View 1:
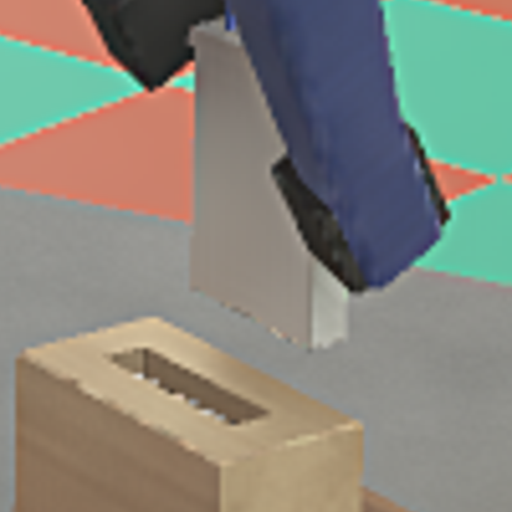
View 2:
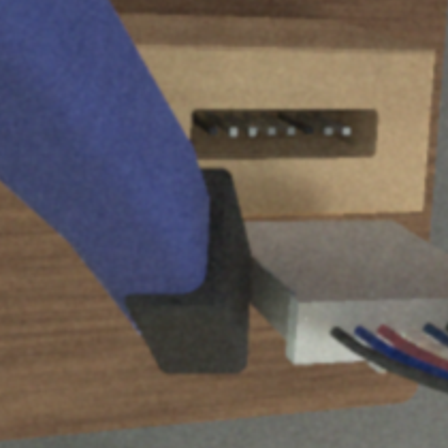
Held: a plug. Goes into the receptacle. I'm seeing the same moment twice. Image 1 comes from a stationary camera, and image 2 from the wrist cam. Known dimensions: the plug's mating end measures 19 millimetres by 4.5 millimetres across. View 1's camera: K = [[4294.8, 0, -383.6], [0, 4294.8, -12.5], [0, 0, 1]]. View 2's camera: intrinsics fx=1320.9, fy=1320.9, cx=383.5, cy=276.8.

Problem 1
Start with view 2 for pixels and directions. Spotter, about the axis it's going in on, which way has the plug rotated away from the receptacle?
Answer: Clockwise
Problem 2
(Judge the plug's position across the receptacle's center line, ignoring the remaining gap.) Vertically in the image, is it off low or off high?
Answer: Low
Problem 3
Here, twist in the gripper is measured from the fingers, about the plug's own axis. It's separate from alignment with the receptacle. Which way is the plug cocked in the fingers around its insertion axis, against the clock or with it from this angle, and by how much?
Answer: With the clock, 6°
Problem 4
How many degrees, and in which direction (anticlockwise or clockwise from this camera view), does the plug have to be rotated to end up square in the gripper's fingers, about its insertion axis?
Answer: 6°, anticlockwise
